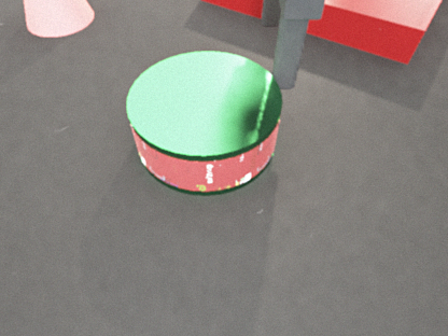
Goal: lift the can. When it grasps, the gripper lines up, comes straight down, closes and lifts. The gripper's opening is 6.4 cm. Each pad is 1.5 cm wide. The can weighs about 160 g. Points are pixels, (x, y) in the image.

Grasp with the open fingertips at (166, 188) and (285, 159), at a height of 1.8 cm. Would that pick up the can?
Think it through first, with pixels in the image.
Way in: clear.
The fingers overlap it by 1.7 cm from their tips.
They meet a corner or a slope.
That's too steep for friction to hold.
Answer: No
